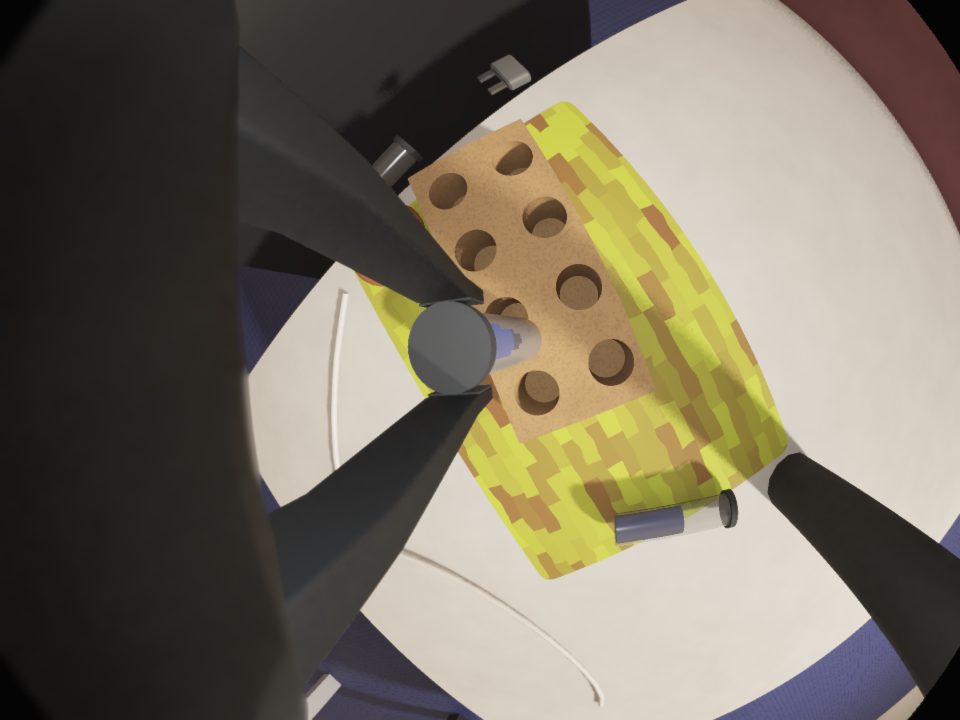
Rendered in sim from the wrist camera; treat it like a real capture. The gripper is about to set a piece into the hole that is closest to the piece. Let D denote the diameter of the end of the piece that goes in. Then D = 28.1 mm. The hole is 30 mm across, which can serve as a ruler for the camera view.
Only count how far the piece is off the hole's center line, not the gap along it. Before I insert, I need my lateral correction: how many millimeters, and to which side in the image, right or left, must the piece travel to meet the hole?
10.6 mm, left
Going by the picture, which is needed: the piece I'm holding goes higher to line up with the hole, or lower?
higher
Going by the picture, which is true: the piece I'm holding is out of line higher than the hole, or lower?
lower
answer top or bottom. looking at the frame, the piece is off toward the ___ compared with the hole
bottom
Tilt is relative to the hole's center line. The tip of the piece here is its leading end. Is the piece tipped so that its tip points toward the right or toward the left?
Its tip points toward the right.
